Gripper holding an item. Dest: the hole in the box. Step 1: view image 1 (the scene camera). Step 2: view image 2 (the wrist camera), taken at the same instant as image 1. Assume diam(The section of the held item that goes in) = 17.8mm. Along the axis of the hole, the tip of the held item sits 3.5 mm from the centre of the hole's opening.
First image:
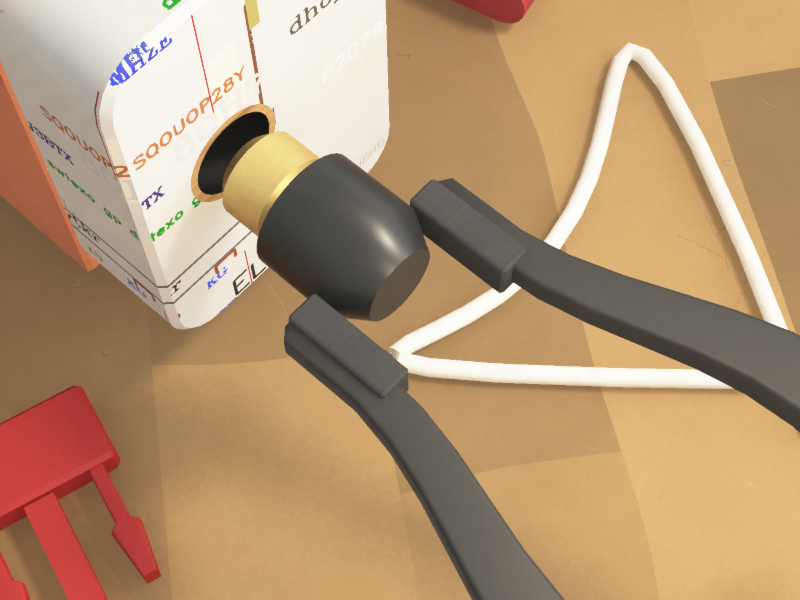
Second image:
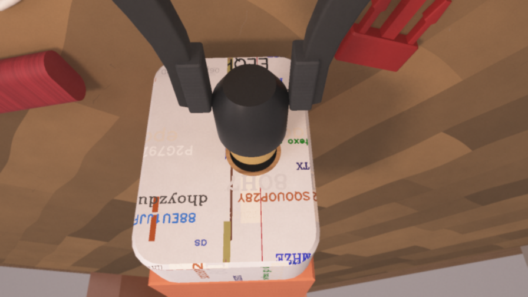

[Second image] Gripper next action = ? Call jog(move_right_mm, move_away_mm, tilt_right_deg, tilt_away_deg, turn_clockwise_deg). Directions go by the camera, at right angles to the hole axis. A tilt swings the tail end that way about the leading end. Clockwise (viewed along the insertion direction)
jog(0.0, 0.0, 0, 0, 0)
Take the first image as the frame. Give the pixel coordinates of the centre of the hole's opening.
(233, 153)
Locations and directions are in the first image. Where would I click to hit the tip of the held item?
(247, 164)
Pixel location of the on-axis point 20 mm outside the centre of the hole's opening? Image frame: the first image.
(314, 217)
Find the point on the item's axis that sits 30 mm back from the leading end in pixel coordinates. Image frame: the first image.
(371, 262)
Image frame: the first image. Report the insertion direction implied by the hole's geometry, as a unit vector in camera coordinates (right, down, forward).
[-0.74, -0.59, 0.31]
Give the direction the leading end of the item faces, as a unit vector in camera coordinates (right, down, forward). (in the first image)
[-0.74, -0.59, 0.31]
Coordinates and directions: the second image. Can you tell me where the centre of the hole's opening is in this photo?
(253, 150)
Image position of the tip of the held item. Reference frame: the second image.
(253, 146)
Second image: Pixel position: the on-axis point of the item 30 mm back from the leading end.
(250, 98)
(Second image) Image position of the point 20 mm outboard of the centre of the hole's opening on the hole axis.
(251, 122)
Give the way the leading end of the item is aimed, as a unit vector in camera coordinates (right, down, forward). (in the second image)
[0.00, 0.48, 0.88]
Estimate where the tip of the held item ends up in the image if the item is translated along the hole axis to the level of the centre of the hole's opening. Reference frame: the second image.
(253, 150)
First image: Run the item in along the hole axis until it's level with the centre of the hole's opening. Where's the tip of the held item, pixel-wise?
(233, 153)
